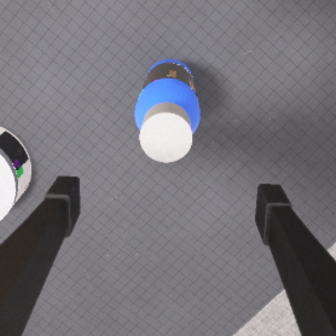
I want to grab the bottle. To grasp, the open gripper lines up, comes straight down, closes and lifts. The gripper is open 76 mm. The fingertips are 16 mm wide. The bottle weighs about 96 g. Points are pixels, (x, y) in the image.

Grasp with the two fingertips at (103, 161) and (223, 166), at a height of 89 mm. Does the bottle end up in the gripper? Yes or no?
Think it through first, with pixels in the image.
Way in: clear.
Between the pads: nothing. They close 5 mm to the side of it.
Answer: No
